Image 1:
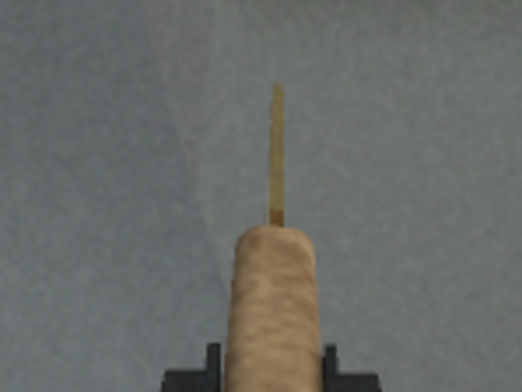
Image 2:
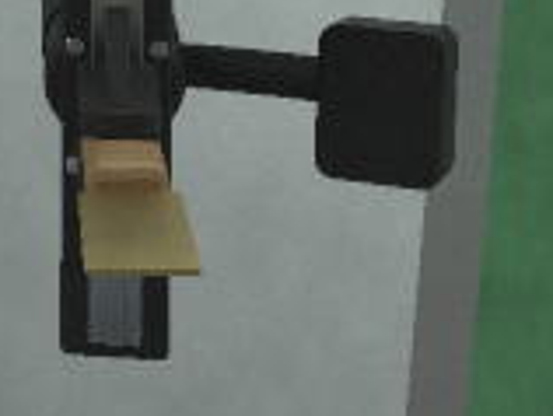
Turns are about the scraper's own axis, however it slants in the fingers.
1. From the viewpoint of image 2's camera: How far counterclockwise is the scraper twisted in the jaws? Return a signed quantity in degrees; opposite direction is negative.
+3

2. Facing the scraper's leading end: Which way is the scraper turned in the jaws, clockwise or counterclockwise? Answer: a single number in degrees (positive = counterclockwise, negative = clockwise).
+3
